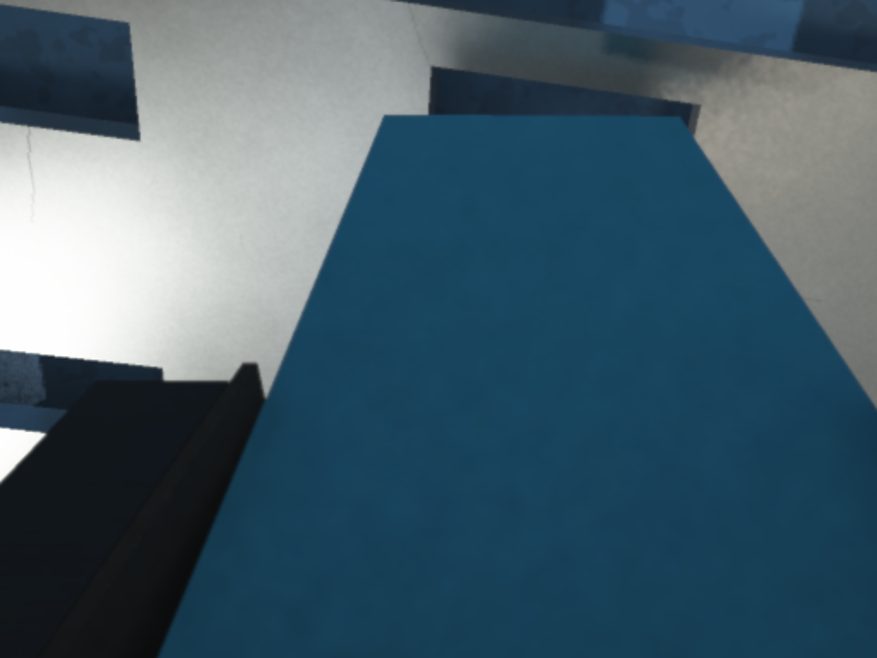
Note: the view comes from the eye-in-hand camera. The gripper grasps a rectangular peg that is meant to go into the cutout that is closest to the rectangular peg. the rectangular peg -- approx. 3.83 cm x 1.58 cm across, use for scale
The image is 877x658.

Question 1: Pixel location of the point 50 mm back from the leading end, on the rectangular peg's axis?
(570, 474)
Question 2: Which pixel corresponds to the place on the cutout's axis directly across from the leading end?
(555, 186)
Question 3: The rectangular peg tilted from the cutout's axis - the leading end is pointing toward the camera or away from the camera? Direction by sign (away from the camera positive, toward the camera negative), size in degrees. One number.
-1
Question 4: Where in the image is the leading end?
(534, 170)
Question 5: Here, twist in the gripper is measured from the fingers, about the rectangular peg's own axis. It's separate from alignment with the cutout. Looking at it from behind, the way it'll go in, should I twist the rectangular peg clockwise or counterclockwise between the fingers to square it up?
counterclockwise
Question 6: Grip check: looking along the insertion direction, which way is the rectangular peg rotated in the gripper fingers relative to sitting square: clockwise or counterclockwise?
Clockwise
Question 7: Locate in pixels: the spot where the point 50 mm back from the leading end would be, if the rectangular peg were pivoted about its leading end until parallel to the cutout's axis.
(485, 464)
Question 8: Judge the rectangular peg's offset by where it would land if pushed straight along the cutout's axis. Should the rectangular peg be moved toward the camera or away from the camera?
away from the camera
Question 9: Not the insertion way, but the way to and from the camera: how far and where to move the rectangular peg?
1.9 mm farther from the camera
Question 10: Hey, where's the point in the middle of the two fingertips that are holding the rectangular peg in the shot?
(585, 481)
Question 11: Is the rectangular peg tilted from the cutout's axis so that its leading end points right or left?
left
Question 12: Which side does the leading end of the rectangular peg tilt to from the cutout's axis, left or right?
left
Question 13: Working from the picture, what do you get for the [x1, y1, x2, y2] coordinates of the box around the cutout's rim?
[423, 65, 701, 213]
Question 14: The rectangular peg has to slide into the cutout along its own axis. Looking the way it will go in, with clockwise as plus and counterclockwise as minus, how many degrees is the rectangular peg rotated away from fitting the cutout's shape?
-6°
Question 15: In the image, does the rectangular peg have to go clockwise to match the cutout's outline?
Yes.
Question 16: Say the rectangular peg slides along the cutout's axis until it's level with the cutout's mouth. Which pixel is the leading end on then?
(541, 129)
